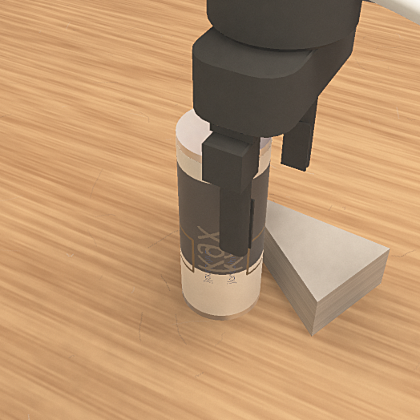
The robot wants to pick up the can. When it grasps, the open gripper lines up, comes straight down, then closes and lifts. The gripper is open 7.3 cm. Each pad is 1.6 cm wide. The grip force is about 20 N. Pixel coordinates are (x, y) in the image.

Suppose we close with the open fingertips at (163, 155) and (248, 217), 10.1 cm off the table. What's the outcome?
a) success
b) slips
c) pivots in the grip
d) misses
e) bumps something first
a
